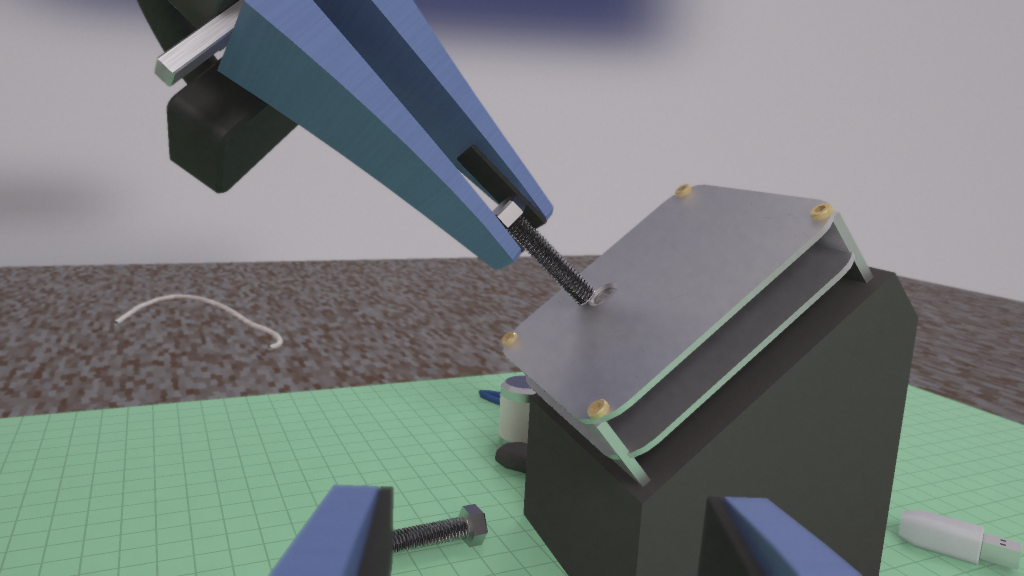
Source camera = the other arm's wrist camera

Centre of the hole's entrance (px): (603, 293)
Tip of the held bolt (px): (587, 298)
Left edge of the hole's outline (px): (592, 301)
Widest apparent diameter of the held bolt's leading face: 22 px
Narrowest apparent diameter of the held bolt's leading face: 7 px
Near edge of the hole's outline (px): (606, 298)
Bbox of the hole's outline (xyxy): [591, 285, 614, 302]
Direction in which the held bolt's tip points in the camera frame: [0.69, 0.69, 0.22]
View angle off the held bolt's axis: 73°
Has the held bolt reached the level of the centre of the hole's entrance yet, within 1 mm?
Yes
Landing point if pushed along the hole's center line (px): (588, 299)
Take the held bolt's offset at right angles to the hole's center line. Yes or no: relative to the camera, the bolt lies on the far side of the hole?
Yes
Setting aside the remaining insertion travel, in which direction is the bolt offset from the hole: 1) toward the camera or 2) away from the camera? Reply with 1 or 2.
2
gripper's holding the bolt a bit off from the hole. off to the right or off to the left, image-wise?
to the left
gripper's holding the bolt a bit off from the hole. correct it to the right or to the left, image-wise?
to the right
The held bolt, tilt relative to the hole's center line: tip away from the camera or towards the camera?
Towards
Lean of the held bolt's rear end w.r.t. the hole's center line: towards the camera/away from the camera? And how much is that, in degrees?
7° away
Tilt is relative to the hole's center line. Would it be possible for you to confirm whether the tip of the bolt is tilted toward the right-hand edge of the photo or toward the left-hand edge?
It is tilted toward the right-hand edge.
